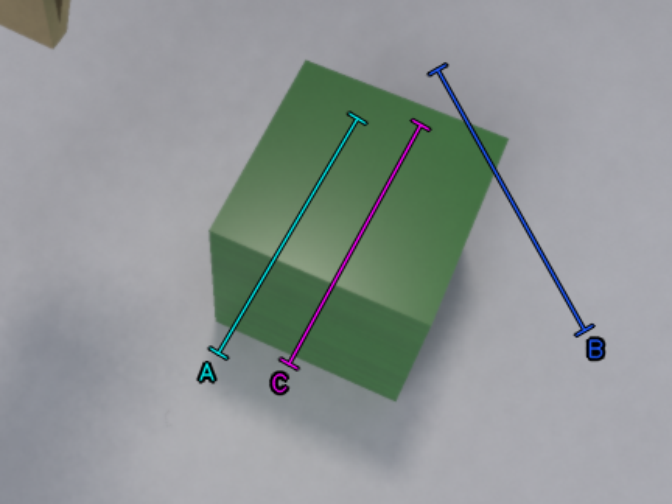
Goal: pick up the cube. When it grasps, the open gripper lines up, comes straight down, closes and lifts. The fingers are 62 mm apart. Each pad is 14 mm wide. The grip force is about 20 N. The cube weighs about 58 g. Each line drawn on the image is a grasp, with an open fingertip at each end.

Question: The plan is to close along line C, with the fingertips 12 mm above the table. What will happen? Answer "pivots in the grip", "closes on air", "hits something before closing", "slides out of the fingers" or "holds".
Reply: holds
